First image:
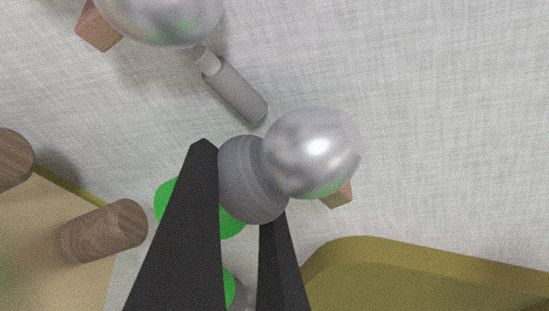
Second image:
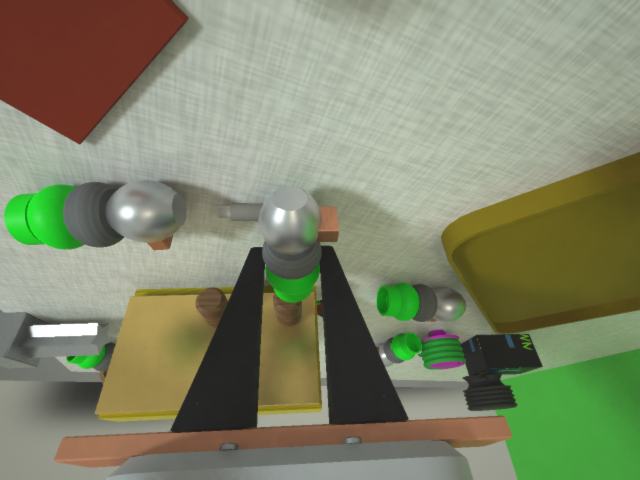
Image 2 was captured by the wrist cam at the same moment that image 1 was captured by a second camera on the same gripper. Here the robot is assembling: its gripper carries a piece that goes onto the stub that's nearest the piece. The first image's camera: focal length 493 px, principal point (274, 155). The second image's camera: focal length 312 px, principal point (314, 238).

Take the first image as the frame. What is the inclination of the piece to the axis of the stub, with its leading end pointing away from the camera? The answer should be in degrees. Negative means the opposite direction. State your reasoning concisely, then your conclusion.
Leading end at (177, 213)
50 mm back along its center line: (311, 152)
If it were straight, that would be at (311, 165)
The difference has a component of 4.3 px away from the camera
At about 1.57 px/mm, that's 4.3 / 1.57 = 2.7 mm
Its tail end leans asin(2.7 / 50) = 3° that way, so its leading end points towards the camera
Answer: -3
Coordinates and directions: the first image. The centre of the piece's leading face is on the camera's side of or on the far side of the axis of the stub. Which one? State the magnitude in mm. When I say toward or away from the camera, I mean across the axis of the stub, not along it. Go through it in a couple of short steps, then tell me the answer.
The first image: leading end at (177, 213), stub at (133, 221)
The second image: leading end at (293, 284), stub at (287, 297)
Let g be the gap along the axis, d the offset away from the first image's camera, and s the offset downward in the first image
s ≈ 2.5 mm
In the first image it looks 13.4 mm out along the axis: 0.69 g + 0.72 d - 0.01 s = 13.4
In the second image it looks 3.8 mm across the axis (right is positive): 0.82 d + 0.58 s = 3.8
Solving: g = 16.5 mm, d = 2.9 mm
Answer: far side, 2.9 mm
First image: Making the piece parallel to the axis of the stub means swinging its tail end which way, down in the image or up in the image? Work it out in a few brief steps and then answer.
Leading end at (177, 213)
50 mm back along its center line: (311, 152)
If it were straight, that would be at (311, 165)
The difference has a component of 12.3 px up in the image
At about 3.69 px/mm, that's 12.3 / 3.69 = 3.3 mm
Its tail end leans asin(3.3 / 50) = 4° that way, so its leading end points down in the image
Answer: down
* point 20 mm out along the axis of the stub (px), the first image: (177, 204)
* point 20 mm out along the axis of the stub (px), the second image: (285, 281)
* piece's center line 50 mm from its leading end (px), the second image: (290, 221)
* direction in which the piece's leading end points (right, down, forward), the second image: [-0.03, 0.63, 0.78]
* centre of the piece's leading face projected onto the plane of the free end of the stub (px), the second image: (294, 297)
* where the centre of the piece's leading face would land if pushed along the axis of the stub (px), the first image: (142, 225)
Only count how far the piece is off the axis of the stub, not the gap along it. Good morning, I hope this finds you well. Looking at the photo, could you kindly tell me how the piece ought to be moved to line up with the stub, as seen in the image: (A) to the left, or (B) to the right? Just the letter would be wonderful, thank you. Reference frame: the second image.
A
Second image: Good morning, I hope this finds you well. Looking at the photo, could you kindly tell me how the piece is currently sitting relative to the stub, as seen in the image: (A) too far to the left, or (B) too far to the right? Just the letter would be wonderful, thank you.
B
